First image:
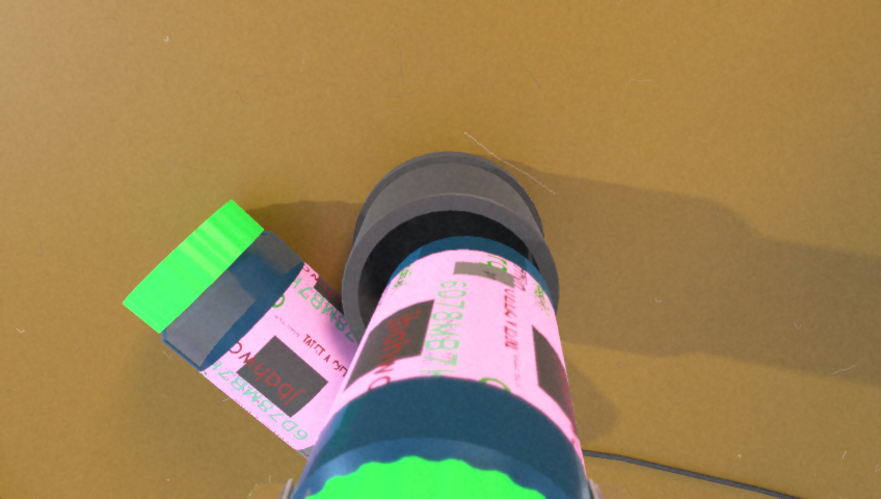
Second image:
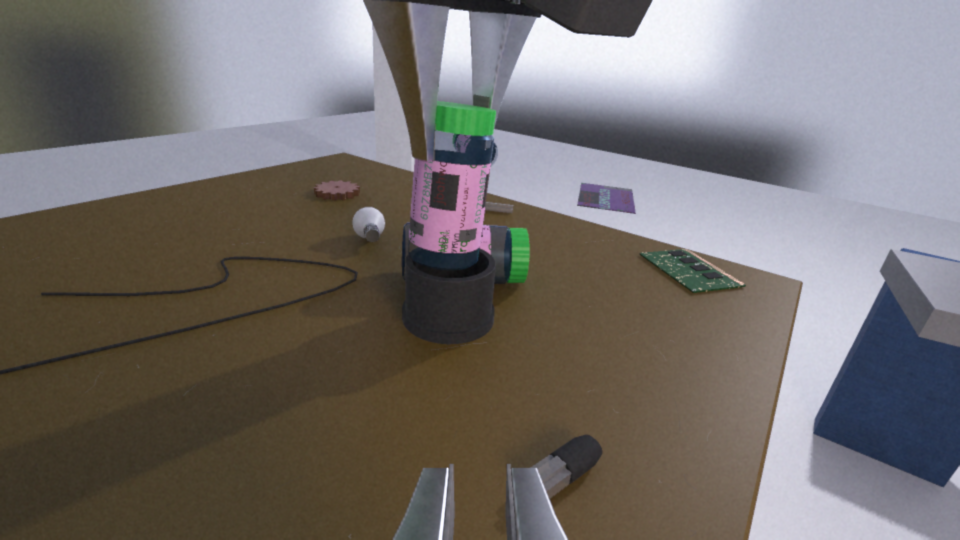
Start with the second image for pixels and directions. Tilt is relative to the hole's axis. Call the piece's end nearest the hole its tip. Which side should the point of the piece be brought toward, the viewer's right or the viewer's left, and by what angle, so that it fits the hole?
The viewer's right, 4°
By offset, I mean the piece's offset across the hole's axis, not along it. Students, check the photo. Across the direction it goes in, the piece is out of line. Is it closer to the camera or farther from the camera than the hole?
Closer
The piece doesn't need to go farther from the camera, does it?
Yes, it does.
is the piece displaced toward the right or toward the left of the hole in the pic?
toward the left
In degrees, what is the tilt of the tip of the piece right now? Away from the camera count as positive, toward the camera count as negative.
-4°
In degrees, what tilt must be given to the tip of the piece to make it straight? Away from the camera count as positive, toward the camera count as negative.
+4°
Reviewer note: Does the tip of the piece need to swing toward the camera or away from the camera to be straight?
The tip needs to swing 4° away from the camera.
